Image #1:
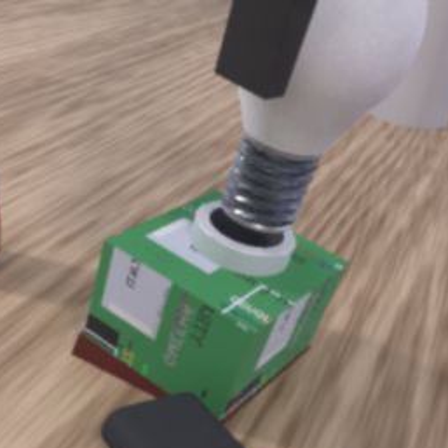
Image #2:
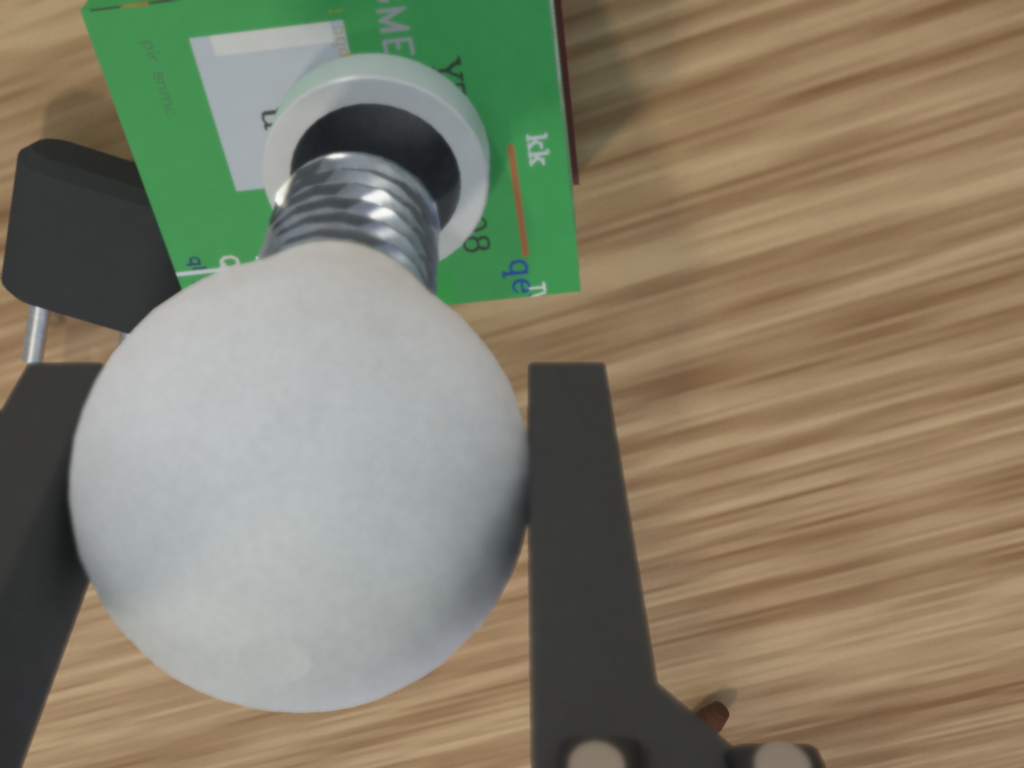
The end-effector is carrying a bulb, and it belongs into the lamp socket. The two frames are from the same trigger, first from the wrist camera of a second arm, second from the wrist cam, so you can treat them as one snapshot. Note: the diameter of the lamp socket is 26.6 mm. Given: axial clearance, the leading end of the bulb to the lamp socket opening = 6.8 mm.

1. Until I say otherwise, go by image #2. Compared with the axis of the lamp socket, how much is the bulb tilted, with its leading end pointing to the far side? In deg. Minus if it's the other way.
0.6

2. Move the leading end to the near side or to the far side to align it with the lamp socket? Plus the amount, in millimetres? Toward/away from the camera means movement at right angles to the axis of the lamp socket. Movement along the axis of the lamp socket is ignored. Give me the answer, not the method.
3.7 mm to the near side

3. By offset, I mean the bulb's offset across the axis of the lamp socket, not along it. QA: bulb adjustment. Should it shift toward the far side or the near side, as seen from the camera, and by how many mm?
Near side, 3.7 mm

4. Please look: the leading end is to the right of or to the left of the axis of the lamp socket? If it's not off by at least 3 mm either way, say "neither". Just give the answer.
neither
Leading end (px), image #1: [256, 214]
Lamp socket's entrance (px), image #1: [246, 226]
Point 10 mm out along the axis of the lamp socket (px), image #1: [256, 199]
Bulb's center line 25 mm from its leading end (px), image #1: [283, 139]
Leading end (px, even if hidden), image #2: [357, 223]
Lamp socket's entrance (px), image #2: [375, 182]
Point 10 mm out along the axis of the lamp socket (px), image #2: [369, 215]
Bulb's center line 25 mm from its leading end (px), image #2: [339, 318]
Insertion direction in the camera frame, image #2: [0.00, -0.63, 0.77]
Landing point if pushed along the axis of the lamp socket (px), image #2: [362, 200]
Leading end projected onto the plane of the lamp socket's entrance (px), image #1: [249, 232]

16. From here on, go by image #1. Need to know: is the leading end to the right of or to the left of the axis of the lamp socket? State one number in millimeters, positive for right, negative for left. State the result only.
1.7

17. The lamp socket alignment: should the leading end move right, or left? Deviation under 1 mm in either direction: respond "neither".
Left

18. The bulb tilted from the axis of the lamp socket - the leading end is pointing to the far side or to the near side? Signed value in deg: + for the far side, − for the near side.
-0.5

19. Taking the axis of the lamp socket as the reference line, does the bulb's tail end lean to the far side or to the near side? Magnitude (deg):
0.5 degrees to the far side
